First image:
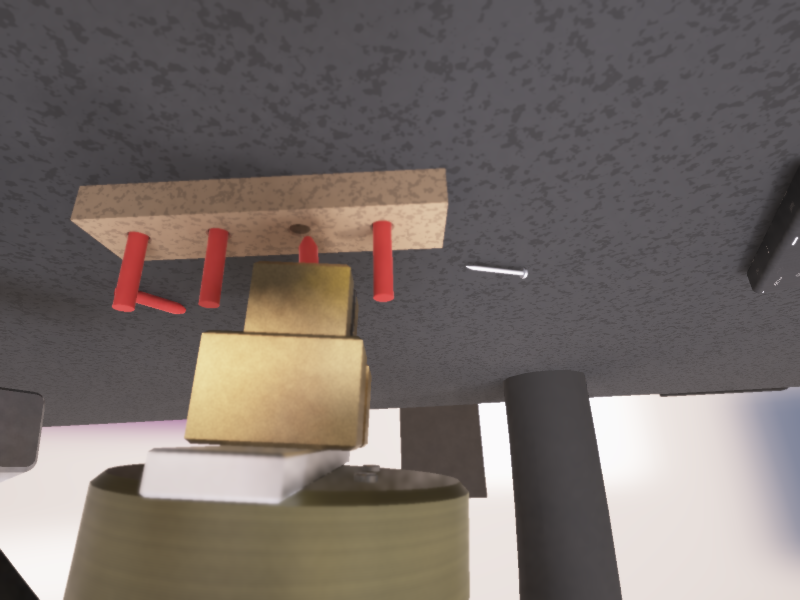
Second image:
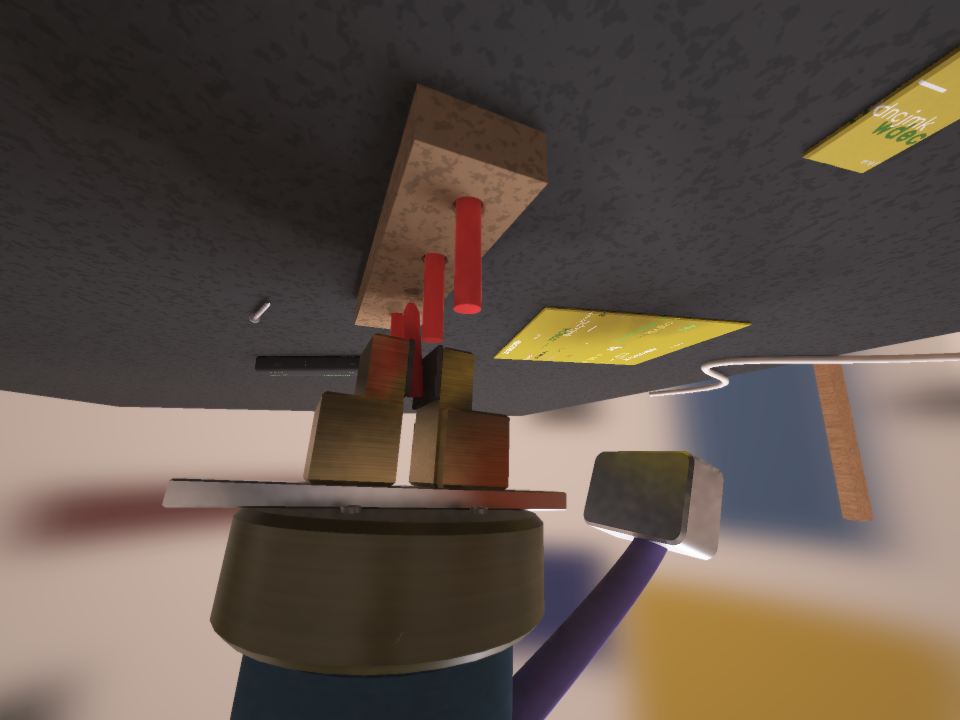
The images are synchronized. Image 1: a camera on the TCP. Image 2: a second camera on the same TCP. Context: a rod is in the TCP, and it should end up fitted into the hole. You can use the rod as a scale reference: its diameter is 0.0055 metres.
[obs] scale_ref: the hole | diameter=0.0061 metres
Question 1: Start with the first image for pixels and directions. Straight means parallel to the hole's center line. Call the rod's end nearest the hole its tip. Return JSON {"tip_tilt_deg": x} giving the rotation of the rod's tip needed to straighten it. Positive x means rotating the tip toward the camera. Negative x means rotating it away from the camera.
{"tip_tilt_deg": 8}
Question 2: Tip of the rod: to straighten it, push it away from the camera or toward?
Toward
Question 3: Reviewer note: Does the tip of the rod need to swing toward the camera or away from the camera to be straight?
The tip needs to swing 8° toward the camera.
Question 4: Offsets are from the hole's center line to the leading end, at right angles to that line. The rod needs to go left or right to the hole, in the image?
Left
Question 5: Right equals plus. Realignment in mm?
-2 mm
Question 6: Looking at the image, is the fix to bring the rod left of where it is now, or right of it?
The fix is to bring it left.
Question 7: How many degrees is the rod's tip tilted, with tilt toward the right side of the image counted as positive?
-4°
